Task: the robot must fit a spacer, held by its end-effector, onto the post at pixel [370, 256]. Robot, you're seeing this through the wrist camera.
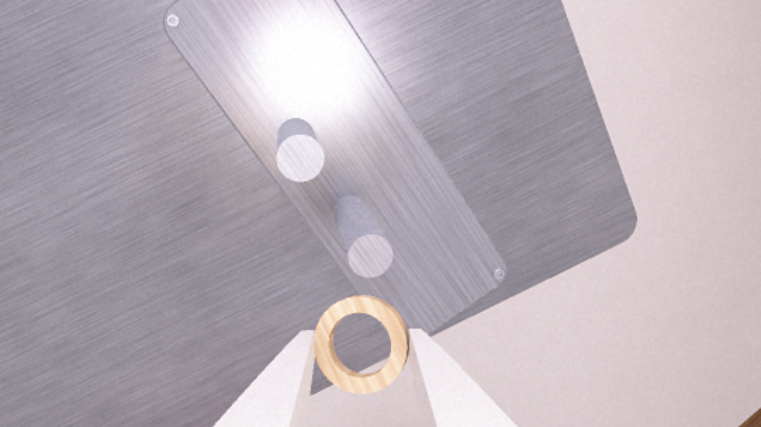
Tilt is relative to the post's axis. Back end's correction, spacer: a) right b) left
a
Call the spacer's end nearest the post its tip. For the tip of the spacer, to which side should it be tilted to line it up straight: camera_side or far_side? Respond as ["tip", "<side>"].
["tip", "camera_side"]
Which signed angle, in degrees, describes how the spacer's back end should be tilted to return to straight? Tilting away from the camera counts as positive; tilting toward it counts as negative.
+22°
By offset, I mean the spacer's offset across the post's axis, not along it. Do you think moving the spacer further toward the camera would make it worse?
No
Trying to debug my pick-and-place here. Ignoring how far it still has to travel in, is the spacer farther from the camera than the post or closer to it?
Farther
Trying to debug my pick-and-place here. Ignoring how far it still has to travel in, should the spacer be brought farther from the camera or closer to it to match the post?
Closer
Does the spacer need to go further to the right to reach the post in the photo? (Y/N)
Y
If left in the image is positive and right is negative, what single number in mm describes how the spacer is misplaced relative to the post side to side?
+10.8 mm
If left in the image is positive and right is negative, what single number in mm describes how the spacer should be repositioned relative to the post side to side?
-10.8 mm
